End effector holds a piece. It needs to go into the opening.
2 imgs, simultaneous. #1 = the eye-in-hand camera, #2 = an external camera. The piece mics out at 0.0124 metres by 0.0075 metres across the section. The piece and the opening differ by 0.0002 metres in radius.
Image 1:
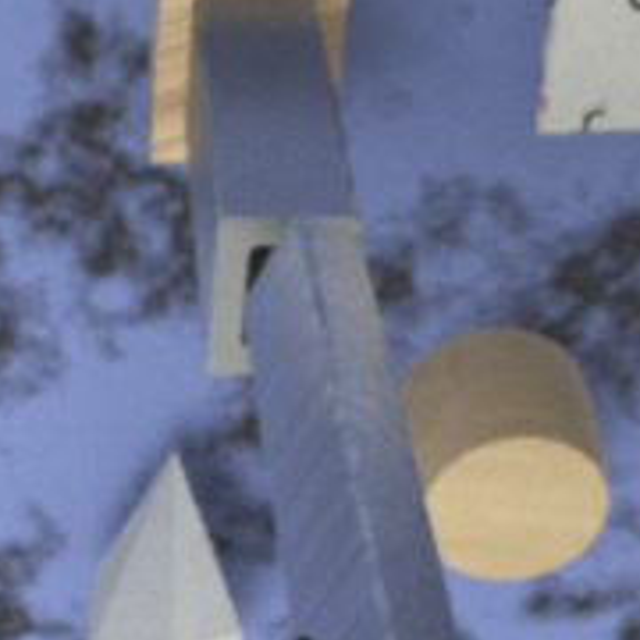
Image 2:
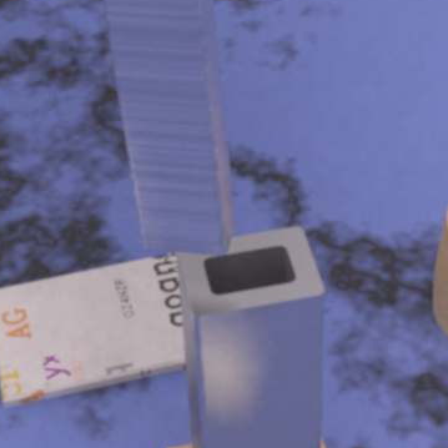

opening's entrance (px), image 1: x=281, y=297
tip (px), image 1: x=300, y=274
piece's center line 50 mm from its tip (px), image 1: x=360, y=572
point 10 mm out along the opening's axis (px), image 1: x=289, y=350
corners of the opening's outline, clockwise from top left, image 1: x=249, y=245, x=325, y=245, x=313, y=348, x=239, y=348
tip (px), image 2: x=189, y=233
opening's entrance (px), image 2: x=249, y=270
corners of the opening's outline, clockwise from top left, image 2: x=201, y=258, x=285, y=244, x=297, y=281, x=212, y=296
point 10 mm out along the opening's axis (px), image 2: x=247, y=221
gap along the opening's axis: 9.1 mm
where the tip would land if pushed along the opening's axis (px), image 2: x=192, y=278
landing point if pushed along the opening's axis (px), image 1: x=293, y=227
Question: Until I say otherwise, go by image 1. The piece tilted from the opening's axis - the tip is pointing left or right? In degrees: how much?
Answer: left, 1°
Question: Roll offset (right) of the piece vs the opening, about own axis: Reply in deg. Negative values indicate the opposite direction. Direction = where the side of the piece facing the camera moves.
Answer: 24
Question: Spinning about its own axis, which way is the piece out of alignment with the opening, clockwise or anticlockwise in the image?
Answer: It's out clockwise.
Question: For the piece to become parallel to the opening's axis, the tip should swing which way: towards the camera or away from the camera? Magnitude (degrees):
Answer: towards, 2°
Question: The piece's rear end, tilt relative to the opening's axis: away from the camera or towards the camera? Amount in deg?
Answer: towards, 2°
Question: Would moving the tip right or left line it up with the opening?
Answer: left
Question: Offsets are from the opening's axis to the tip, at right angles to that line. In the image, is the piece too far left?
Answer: No
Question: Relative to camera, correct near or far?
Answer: Far
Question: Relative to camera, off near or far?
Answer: Near
